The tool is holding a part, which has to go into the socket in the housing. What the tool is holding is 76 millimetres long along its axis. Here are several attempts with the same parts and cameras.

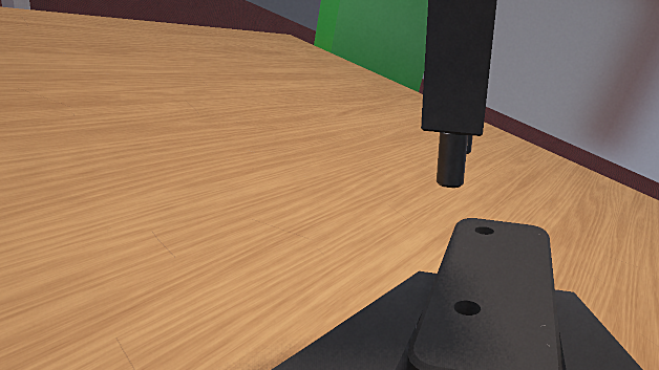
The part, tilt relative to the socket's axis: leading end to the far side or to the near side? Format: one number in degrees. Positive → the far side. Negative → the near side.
-5.7
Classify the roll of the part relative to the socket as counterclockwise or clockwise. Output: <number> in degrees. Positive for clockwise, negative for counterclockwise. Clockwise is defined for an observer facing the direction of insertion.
-3.9
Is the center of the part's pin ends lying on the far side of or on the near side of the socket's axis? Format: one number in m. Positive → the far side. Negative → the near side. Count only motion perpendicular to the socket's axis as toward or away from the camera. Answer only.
0.0001
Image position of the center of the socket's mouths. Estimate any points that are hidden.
(477,262)
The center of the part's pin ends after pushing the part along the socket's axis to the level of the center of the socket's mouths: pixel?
(449,260)

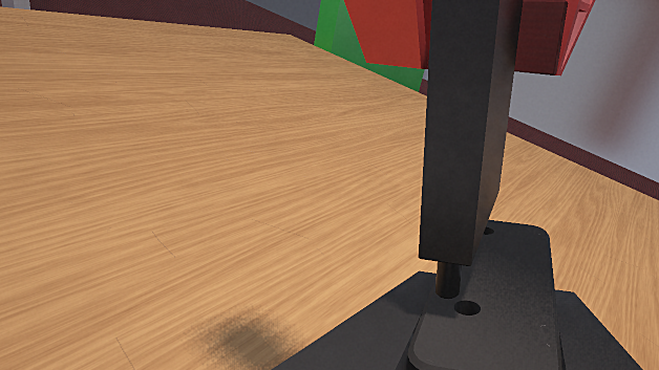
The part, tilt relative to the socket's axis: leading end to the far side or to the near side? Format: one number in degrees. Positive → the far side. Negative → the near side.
-3.1
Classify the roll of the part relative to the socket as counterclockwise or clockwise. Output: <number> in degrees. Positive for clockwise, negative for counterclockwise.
2.5
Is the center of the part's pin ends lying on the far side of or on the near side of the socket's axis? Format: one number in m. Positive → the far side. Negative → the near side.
0.0003
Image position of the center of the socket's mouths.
(477,262)
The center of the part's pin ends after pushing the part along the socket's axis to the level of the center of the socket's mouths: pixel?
(463,260)

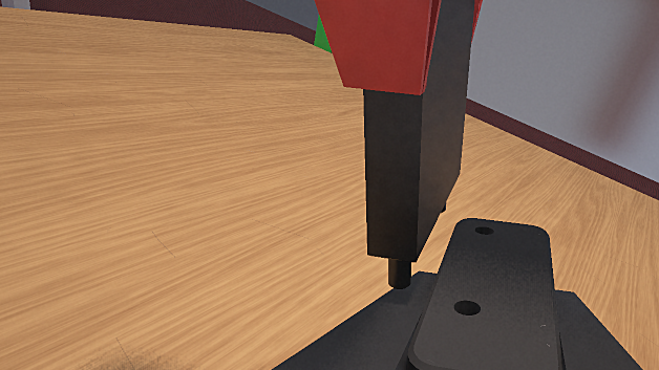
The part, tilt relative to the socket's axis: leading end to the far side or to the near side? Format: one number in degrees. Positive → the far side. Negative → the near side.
3.0
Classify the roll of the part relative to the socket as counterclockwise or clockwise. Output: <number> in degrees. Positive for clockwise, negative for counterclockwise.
1.2
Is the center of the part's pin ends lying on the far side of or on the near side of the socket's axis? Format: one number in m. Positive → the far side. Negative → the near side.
0.0077
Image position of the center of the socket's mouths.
(477,262)
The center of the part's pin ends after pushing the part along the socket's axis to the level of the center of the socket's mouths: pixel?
(421,246)

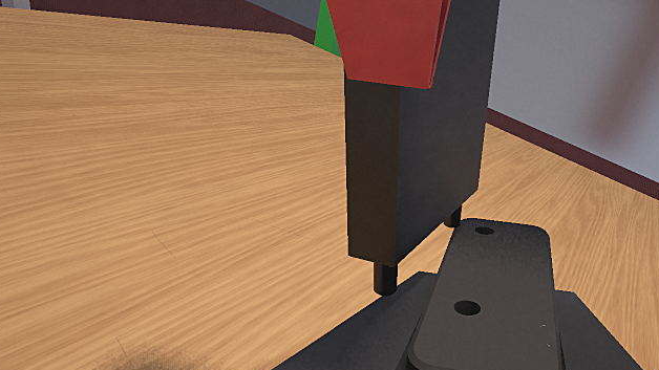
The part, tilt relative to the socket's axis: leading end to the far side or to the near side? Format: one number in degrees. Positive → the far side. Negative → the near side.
-0.2
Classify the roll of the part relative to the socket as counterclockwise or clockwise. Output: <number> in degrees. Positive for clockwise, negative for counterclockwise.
11.3
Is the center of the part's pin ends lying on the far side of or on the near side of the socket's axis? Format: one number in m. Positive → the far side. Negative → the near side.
0.0027
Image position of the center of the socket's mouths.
(477,262)
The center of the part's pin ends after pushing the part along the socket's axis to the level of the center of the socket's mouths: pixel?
(423,254)

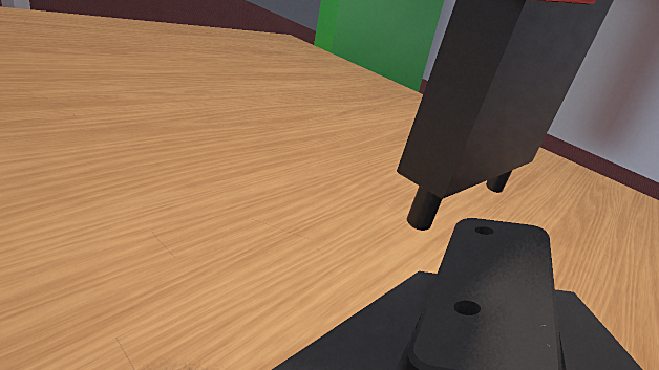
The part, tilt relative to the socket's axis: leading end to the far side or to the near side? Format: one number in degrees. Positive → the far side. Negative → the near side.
1.8
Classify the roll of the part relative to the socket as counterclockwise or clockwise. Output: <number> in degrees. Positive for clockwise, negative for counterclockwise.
18.4
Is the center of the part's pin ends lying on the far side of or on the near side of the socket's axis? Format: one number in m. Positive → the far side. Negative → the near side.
0.0005
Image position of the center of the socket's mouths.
(477,262)
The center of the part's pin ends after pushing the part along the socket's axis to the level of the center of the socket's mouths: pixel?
(457,260)

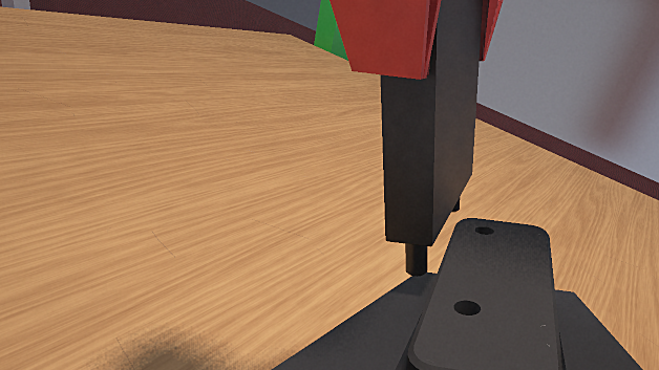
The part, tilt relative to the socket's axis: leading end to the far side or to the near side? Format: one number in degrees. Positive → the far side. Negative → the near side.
-0.2
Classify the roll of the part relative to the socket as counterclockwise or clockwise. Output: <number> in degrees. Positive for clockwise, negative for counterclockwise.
2.4
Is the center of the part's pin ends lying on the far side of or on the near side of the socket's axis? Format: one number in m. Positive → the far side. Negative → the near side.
0.0124
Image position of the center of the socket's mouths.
(477,262)
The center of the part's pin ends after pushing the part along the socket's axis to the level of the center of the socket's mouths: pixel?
(436,240)
